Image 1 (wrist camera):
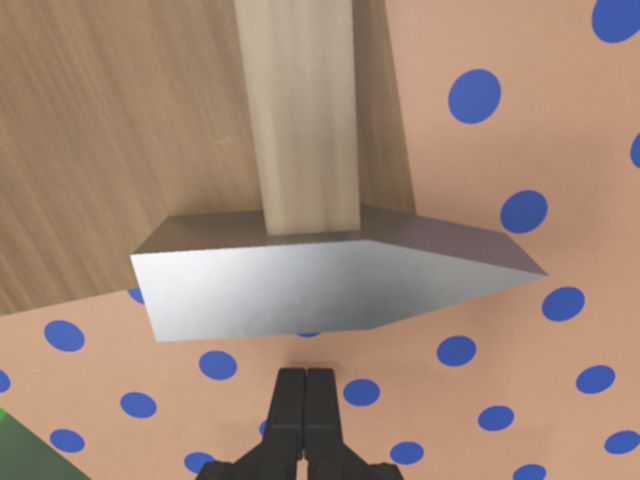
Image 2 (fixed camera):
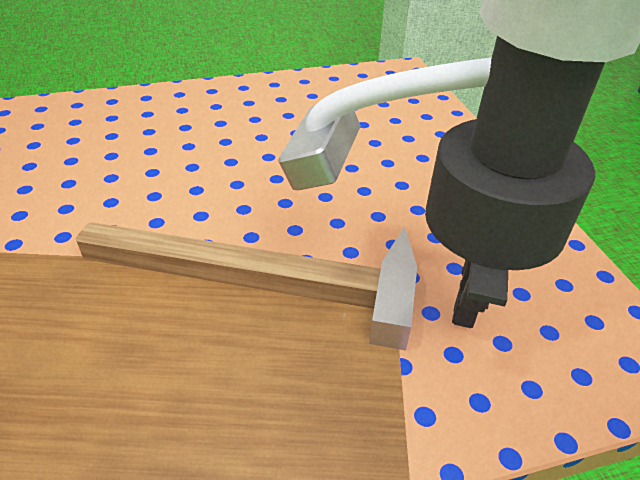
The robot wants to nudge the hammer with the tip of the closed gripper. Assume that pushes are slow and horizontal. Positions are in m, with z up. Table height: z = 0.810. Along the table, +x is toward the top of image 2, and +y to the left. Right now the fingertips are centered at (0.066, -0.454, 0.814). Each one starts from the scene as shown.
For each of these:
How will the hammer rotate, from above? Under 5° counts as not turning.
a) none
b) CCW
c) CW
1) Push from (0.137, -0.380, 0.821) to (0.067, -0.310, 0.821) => b
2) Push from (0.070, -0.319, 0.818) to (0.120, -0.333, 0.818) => c
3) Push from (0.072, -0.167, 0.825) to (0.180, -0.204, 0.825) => c
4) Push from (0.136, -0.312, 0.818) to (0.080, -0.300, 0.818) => b
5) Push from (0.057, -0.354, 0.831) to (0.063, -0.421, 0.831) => b
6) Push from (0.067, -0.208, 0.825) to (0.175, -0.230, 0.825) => c
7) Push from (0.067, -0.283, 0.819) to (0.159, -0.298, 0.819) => c
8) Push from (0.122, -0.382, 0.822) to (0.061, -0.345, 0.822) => b
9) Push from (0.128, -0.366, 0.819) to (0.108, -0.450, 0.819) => c
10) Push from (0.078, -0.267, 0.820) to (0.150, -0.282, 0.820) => c
